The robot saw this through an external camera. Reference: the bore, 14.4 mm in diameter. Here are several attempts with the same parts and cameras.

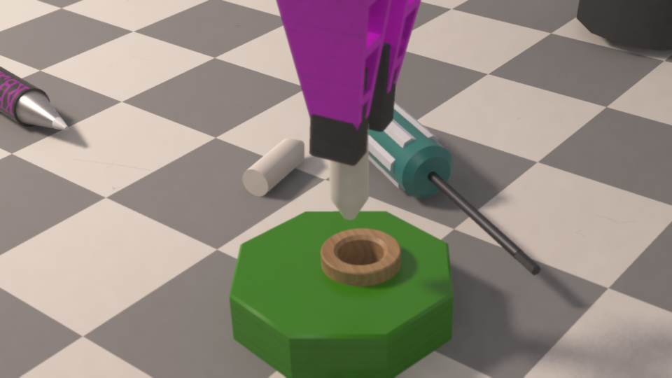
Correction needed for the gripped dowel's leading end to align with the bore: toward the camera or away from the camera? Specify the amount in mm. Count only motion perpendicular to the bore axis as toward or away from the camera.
5.0 mm away
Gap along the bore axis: 15.2 mm

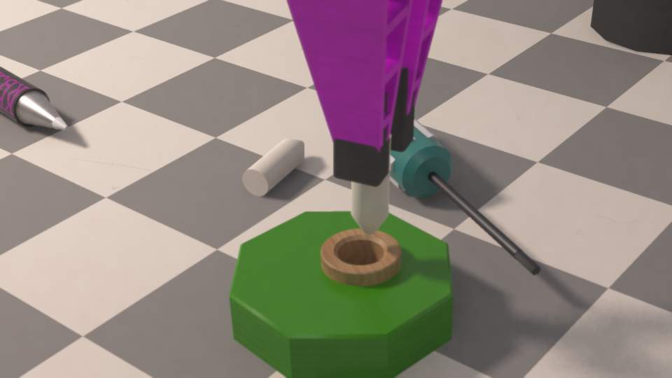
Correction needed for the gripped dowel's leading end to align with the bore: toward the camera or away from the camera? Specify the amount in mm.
1.9 mm toward
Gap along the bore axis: 5.4 mm

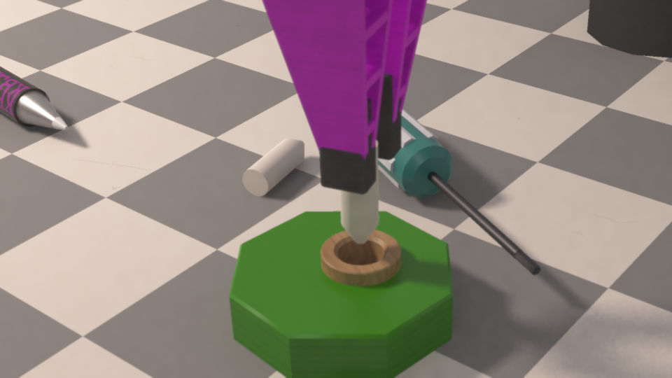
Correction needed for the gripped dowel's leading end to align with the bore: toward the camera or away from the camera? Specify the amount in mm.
0.0 mm
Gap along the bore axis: 3.3 mm

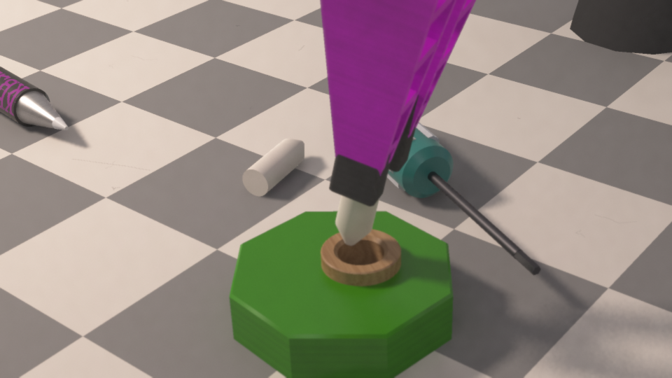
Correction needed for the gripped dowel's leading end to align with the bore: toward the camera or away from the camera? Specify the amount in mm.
3.2 mm toward
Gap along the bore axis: 0.8 mm

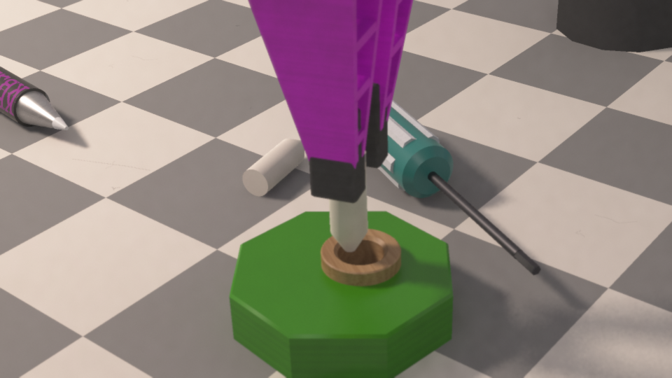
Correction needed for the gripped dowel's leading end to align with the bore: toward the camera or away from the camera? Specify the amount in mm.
0.4 mm toward
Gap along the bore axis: 0.2 mm

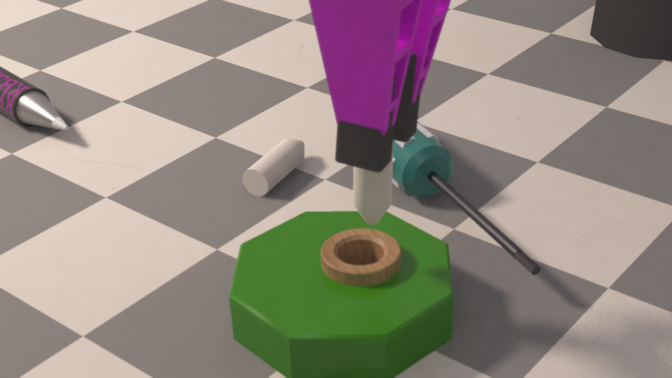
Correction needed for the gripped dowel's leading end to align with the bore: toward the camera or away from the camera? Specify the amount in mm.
0.9 mm away
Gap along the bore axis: 10.7 mm

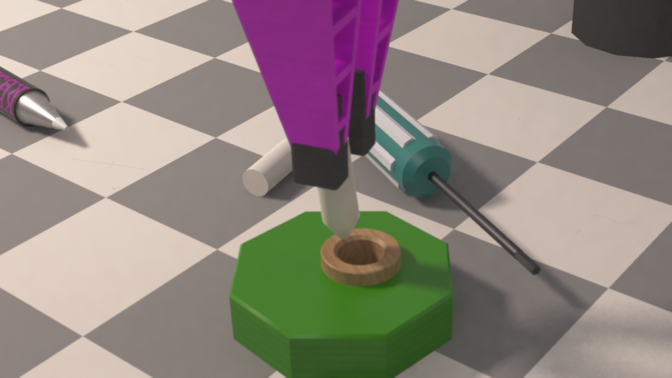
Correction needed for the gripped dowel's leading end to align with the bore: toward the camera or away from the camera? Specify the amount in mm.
0.5 mm toward
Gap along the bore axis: 4.9 mm

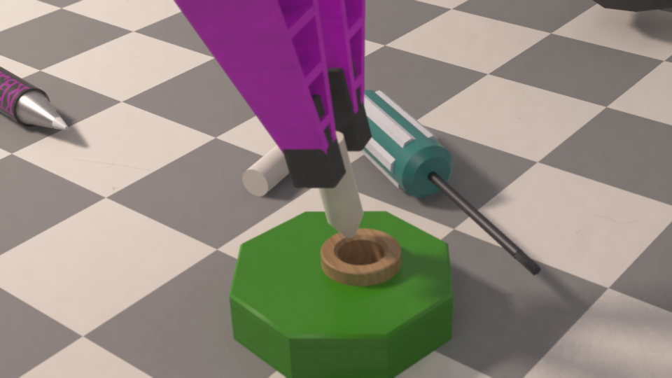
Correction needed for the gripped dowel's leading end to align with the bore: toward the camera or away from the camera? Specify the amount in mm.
4.9 mm toward
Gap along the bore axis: 2.3 mm
